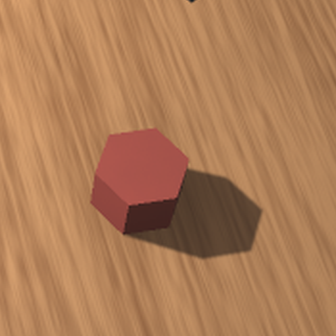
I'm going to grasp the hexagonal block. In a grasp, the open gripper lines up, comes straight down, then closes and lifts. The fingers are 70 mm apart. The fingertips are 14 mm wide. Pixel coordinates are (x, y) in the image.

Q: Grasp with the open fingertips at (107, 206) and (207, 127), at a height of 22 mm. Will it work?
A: Yes.
